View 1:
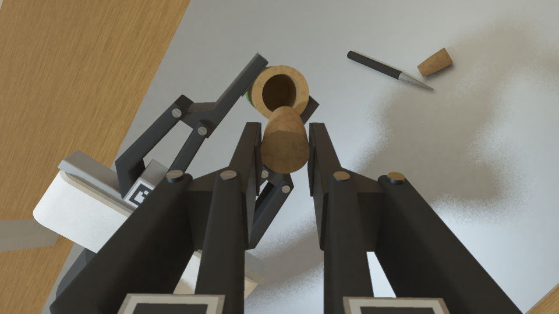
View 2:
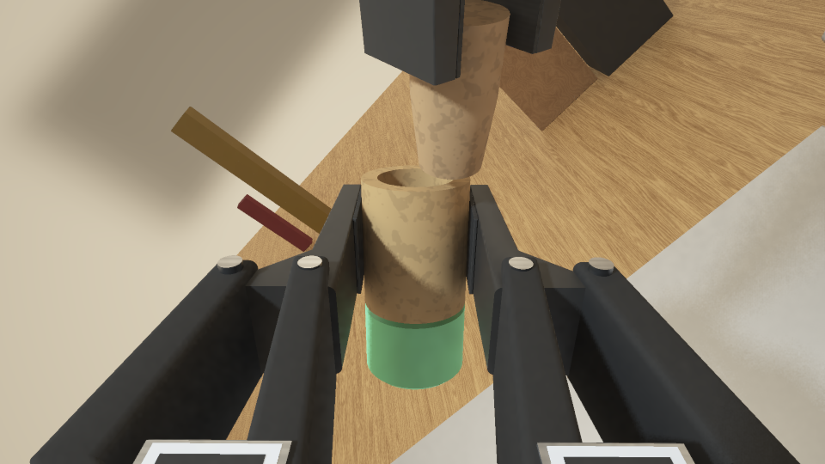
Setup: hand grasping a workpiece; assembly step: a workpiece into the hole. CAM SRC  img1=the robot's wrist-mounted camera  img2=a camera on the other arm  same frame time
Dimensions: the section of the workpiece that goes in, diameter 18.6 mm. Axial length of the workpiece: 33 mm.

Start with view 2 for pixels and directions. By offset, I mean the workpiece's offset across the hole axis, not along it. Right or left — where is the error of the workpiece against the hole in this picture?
Right
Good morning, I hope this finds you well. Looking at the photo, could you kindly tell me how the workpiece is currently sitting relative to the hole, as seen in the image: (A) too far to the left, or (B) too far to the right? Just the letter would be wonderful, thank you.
B
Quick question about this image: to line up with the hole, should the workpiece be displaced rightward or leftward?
It should be displaced leftward.
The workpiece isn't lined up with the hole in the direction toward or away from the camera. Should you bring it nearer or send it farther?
Farther
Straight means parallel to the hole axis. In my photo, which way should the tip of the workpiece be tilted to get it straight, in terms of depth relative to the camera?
Toward the camera
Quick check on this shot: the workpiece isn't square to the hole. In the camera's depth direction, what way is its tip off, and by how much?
Away from the camera, 18°
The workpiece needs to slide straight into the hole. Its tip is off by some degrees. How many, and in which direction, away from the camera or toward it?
18 degrees, away from the camera.
